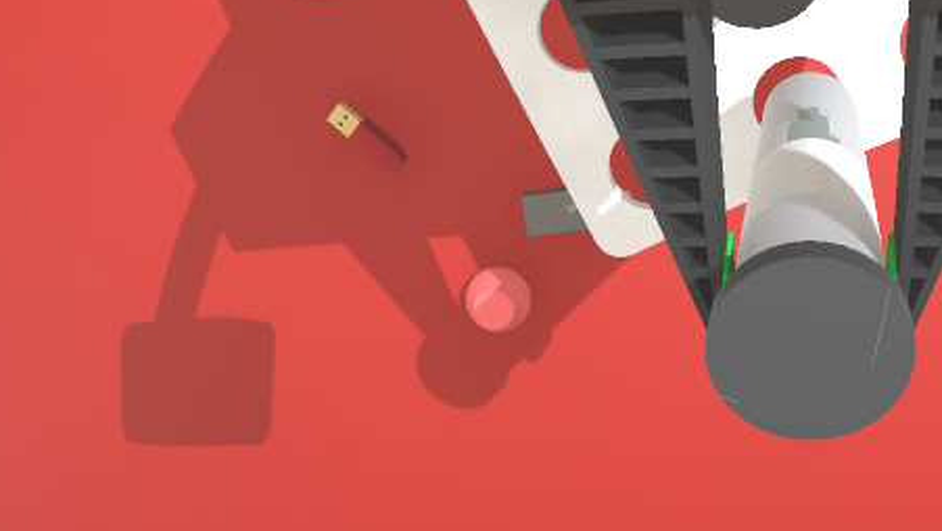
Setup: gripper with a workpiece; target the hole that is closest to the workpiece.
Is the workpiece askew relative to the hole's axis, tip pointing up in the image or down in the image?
Up
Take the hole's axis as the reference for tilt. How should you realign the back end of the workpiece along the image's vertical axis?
Tilt it up
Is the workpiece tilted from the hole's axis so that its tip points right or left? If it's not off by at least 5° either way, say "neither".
Right
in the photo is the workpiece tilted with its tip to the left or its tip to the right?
right
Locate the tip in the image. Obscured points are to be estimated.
(810, 116)
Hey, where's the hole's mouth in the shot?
(798, 101)
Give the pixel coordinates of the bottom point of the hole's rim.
(799, 145)
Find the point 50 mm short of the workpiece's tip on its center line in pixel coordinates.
(810, 169)
